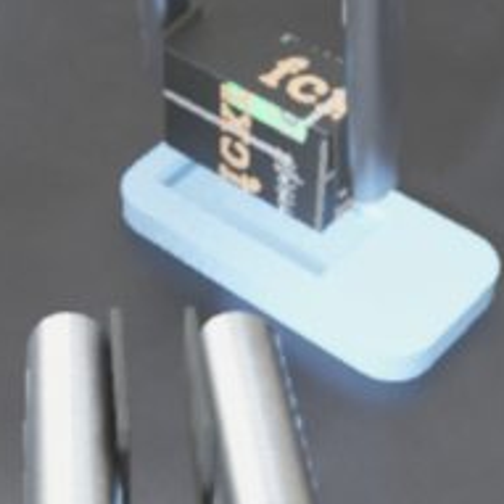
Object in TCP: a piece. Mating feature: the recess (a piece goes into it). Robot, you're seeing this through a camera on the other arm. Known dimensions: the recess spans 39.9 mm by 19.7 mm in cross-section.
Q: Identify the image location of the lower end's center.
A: (269, 165)
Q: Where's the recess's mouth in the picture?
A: (268, 196)
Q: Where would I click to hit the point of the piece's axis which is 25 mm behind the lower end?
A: (273, 66)
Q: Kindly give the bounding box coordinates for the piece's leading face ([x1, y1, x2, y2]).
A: [165, 101, 377, 235]
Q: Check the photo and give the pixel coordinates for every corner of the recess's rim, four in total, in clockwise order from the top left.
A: (161, 178), (222, 129), (379, 215), (319, 271)
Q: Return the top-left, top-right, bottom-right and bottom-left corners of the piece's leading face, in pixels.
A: (165, 146), (223, 101), (377, 184), (320, 235)
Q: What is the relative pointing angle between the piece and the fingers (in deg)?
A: 7.3°
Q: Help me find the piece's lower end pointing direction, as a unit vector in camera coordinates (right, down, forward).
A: [0.06, 0.73, 0.68]
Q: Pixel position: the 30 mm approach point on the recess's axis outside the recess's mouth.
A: (273, 82)
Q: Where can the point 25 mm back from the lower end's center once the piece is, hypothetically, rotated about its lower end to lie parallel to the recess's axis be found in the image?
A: (273, 66)
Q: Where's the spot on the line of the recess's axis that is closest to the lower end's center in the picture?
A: (269, 163)
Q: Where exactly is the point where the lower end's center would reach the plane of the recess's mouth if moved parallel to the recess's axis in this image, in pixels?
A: (268, 197)
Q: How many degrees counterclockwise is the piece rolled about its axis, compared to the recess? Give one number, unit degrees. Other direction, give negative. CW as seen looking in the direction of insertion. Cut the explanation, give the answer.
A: 0.0
